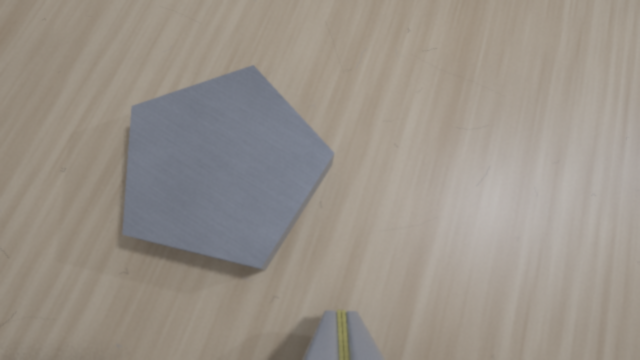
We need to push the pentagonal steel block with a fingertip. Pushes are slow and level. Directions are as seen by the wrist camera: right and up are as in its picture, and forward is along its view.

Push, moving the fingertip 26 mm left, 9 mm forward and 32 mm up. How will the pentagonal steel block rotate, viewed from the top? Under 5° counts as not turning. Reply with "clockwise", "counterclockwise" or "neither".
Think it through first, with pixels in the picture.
The push goes from (339, 319) to (260, 211).
In the picture, it goes mostly up.
The center of mass is at (225, 166).
The push's line passes through the center of mass.
Pushing up, through the center of mass, slides it with almost no turn.
Answer: neither
